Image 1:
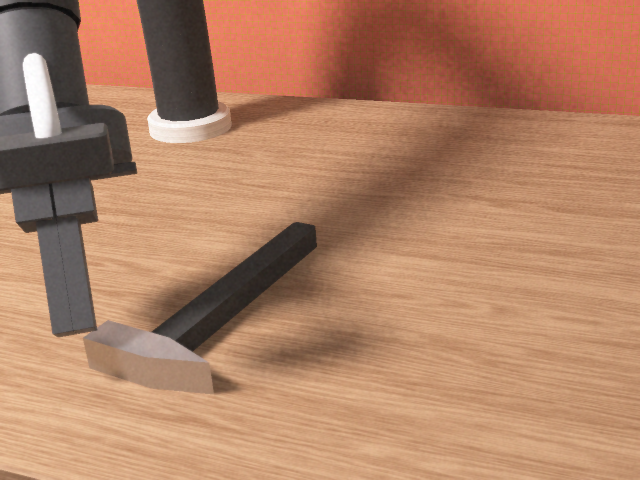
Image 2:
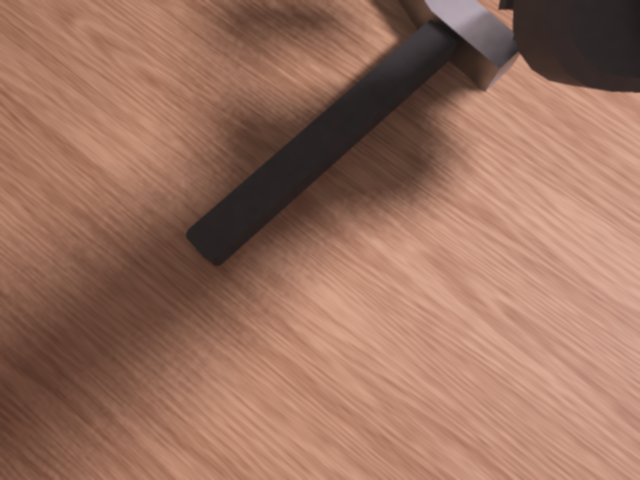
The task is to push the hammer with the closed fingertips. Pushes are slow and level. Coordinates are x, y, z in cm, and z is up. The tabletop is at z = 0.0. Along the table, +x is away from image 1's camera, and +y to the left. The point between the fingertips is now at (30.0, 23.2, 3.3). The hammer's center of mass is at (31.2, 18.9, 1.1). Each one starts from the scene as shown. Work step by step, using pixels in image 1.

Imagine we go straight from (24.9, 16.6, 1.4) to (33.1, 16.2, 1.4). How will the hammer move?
Center of mass: (155, 347)
Path: (175, 404) to (200, 325)
Looking along the push, its line passes 2.6 cm right of the center of mass.
Pushing on the right turns it counterclockwise.
Answer: It slides, and turns counterclockwise by about 70° (seen from above).

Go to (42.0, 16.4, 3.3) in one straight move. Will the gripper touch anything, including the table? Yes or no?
Path of the gripper's tip: (75, 332) to (208, 238)
Height above the table: 3.3 cm to 3.3 cm
Nothing is in the way.
Answer: No
